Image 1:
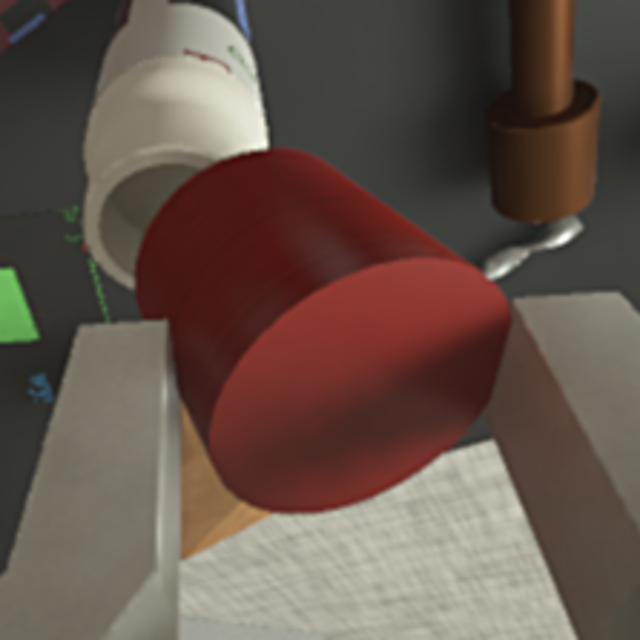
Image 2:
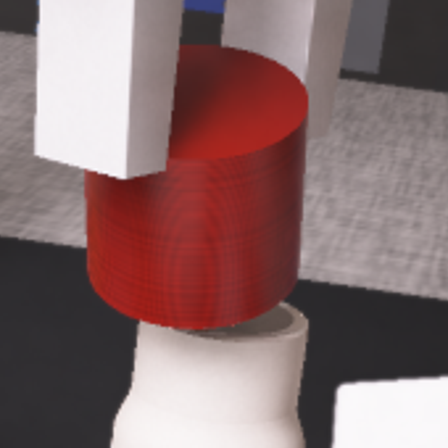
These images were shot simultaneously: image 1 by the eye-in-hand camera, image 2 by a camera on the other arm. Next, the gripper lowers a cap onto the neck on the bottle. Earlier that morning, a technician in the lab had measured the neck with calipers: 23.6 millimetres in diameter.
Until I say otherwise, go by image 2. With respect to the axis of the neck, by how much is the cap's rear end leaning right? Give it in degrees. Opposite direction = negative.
-5
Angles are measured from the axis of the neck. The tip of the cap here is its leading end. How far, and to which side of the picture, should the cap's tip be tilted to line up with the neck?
5° to the left
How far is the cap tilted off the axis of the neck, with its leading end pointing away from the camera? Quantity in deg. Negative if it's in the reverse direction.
20
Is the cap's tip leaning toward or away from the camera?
It's leaning away from the camera.
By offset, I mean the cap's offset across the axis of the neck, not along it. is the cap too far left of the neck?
yes
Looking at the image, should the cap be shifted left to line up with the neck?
No
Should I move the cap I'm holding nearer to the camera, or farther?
I should move it farther.
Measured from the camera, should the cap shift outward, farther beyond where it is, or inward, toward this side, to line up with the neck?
Outward
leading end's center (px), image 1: [248, 264]
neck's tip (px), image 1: [172, 230]
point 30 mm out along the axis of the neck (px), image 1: [165, 411]
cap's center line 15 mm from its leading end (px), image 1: [307, 335]
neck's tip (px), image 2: [225, 311]
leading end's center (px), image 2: [193, 266]
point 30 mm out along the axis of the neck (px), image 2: [253, 98]
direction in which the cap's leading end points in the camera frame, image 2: [0.03, 0.76, 0.65]
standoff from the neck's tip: 8.1 mm
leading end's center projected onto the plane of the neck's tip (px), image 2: [186, 323]
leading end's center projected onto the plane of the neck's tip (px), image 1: [244, 225]
